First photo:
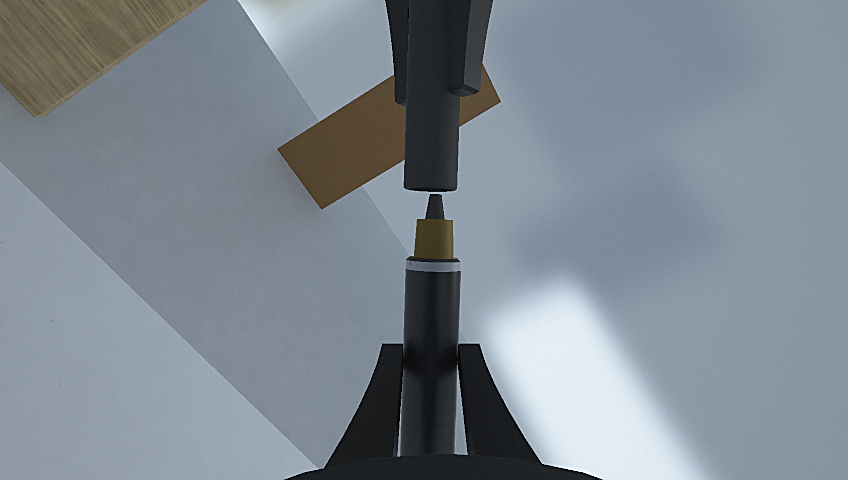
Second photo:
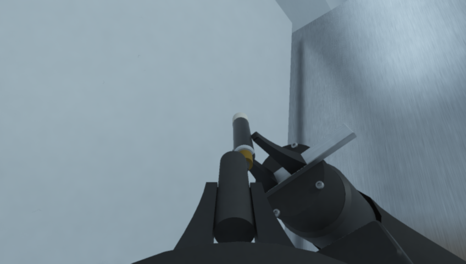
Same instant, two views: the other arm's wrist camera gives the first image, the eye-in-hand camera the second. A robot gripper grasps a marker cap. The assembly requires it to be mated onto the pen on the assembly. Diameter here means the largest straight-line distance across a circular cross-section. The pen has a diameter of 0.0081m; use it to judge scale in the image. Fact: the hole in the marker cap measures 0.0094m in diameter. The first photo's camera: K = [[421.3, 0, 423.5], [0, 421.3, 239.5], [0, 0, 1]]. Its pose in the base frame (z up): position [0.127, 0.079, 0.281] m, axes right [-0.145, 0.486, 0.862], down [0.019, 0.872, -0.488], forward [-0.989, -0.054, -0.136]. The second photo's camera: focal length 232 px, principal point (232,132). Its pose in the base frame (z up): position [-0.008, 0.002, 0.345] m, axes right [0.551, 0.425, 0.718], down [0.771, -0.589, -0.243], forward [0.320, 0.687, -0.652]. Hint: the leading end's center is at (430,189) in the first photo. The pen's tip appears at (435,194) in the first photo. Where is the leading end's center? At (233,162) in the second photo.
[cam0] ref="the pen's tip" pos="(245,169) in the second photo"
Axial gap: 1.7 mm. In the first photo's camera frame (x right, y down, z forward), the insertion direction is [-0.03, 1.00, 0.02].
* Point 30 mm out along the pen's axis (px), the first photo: (440,44)
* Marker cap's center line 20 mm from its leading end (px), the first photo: (433,97)
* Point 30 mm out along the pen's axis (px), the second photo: (251,216)
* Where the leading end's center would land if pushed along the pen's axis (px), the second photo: (233,160)
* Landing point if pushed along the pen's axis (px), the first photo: (430,197)
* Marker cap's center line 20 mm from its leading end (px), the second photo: (233,189)
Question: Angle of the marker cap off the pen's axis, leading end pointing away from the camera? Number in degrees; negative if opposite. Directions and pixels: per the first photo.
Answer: 0
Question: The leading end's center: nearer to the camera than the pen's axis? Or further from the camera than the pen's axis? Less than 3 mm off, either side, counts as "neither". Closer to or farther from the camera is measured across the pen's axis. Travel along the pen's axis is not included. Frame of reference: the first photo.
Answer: Further
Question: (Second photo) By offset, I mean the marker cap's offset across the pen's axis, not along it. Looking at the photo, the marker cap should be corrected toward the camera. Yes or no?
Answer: No
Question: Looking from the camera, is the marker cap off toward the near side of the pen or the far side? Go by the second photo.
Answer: Near side
